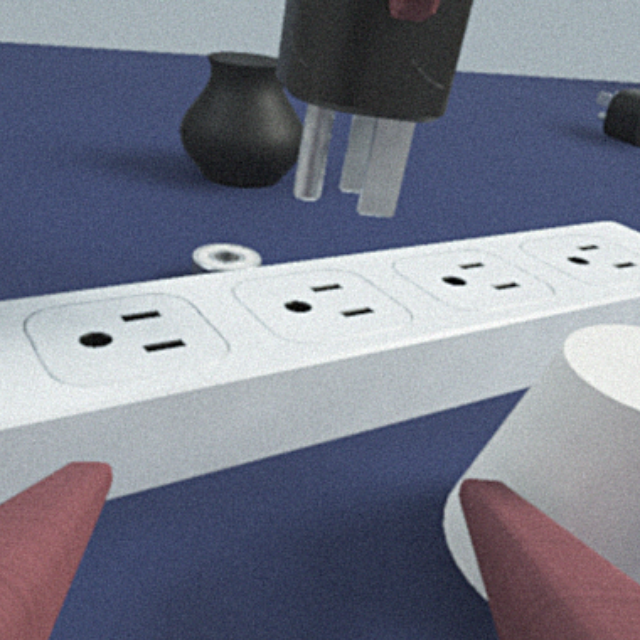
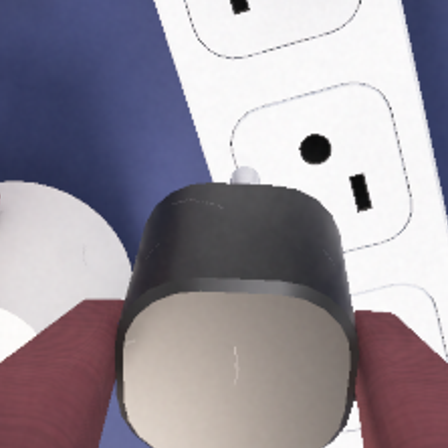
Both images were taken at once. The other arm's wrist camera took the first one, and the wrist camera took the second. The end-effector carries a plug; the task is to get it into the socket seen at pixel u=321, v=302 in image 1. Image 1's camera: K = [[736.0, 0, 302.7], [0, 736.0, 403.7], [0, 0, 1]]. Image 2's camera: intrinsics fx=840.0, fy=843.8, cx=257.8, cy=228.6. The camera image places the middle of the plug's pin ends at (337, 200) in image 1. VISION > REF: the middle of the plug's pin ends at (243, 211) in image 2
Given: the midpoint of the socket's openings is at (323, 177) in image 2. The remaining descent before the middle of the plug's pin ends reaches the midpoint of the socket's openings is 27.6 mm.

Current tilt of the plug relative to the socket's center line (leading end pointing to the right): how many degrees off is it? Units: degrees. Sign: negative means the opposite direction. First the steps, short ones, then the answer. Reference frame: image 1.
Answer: Leading end at (337, 200)
30 mm back along its center line: (373, 13)
If it were straight, that would be at (361, 12)
The difference has a component of 12.0 px to the right
At about 6.36 px/mm, that's 12.0 / 6.36 = 1.9 mm
Its back end leans asin(1.9 / 30) = 4° that way, so its leading end points to the left
Answer: -4
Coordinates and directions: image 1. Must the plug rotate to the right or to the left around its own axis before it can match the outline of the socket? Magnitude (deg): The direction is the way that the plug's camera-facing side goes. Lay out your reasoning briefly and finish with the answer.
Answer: Across its leading end, its midline runs from (293, 195) to (380, 204)
Matched to the socket, that would run from (298, 200) to (374, 199)
So it's rolled about 19° to the left
Answer: right, 19°
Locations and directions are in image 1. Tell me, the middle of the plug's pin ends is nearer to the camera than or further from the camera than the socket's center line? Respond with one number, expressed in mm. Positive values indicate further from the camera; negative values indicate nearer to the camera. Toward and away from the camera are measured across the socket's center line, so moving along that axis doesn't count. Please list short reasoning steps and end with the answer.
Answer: Image 1: leading end at (337, 200), socket at (321, 302)
Image 2: leading end at (243, 211), socket at (323, 177)
Let g be the gap along the axis, d the offset away from image 1's camera, and s the offset to the right in image 1
s ≈ 0.7 mm
In image 1 it looks 18.4 mm out along the axis: 0.9 g + 0.43 d = 18.4
In image 2 it looks -13.6 mm across the axis (right is positive): 0.87 d - 0.5 s = -13.6
Solving: g = 27.7 mm, d = -15.2 mm
Answer: -15.2
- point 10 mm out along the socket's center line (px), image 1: (326, 259)
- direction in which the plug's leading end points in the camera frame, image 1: [-0.16, 0.83, 0.53]
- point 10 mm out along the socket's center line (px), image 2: (326, 196)
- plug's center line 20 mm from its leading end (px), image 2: (240, 274)
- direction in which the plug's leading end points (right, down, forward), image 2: [0.01, -0.46, 0.89]
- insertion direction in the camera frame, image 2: [0.01, -0.40, 0.91]
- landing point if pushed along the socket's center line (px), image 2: (247, 156)
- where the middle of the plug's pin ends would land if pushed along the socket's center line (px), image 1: (320, 335)
